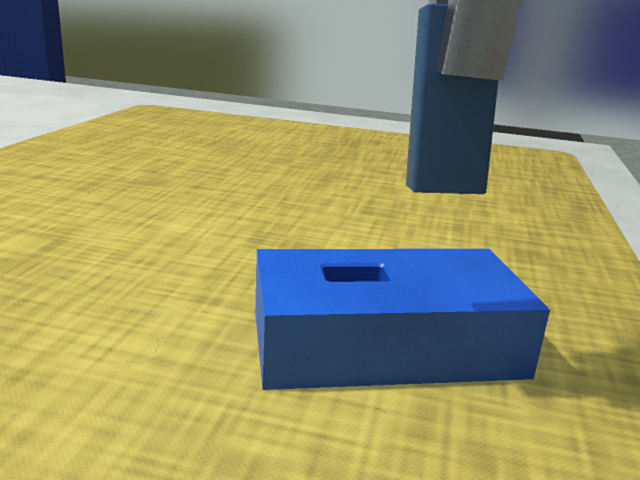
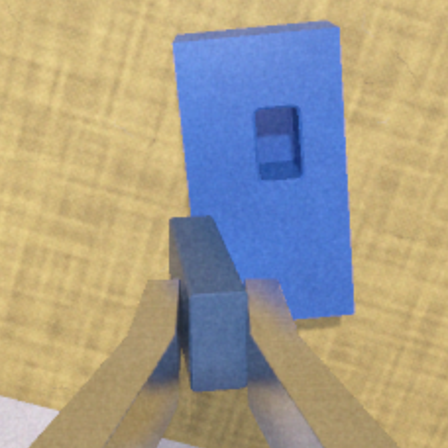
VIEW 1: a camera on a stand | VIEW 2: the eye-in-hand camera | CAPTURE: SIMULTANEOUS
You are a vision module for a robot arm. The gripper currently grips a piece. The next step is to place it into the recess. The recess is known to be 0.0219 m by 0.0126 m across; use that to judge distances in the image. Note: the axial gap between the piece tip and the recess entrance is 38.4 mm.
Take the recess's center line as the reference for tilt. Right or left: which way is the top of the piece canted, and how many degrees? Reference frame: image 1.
Left, 3 degrees
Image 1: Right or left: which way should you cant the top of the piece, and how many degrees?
Right, 3 degrees
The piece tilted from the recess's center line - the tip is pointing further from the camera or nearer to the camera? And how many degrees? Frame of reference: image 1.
8° nearer
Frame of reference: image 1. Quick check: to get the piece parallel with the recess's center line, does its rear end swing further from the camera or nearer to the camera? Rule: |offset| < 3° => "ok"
Nearer
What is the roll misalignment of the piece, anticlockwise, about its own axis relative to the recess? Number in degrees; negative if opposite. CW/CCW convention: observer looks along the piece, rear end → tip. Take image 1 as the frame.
-5
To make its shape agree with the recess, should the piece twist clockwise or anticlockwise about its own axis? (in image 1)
Anticlockwise
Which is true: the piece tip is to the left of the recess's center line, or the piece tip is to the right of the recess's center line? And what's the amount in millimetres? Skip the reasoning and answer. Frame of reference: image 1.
24.0 mm right
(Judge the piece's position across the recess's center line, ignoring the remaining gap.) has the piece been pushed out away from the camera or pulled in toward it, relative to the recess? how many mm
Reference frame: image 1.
pulled in toward the camera, 20.2 mm
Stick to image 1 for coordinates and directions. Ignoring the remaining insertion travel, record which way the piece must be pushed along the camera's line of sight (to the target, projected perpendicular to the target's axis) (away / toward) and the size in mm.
Away, 20.2 mm
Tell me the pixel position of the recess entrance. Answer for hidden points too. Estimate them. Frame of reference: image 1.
(356,272)
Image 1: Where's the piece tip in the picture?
(444,190)
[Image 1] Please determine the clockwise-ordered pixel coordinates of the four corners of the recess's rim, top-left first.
(321,264), (382,263), (391,280), (327,280)
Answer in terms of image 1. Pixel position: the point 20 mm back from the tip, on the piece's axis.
(451,117)
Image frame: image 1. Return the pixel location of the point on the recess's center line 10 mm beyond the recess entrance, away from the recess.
(358,245)
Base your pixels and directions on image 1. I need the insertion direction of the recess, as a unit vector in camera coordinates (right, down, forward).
[-0.06, 0.92, 0.38]
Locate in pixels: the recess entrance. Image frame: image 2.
(279,145)
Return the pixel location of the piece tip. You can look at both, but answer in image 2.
(191,254)
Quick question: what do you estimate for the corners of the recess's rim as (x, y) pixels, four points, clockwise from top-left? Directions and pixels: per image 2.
(254,111), (297,107), (302,178), (260,182)
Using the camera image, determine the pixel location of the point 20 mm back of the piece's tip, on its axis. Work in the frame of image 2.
(201,285)
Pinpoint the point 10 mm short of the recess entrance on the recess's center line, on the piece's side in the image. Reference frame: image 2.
(281,153)
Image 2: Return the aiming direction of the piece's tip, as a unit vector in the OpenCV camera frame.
[-0.14, -0.24, 0.96]
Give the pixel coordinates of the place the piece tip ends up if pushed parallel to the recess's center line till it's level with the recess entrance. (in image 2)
(195,207)
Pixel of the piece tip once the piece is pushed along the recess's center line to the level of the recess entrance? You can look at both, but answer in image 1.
(427,309)
